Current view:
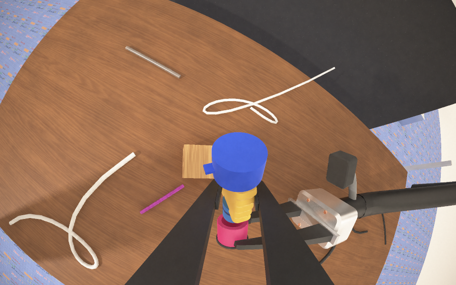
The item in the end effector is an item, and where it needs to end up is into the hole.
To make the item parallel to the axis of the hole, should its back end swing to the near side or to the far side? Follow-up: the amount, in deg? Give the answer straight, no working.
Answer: far side, 28 degrees
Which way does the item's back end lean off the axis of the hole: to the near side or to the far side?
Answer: near side
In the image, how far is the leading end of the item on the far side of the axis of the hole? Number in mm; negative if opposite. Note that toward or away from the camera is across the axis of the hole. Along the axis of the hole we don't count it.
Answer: -8
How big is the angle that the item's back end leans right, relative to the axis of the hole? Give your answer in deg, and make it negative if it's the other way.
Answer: 2
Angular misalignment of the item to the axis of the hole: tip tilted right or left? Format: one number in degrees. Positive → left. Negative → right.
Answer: 2
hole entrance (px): (232, 220)
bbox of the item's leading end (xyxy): [223, 204, 244, 222]
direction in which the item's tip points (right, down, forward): [-0.01, 0.72, 0.69]
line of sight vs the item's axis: 27 degrees
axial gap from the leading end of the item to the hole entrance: 14 mm
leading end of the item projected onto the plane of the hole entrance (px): (233, 225)
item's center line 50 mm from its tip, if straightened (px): (235, 163)
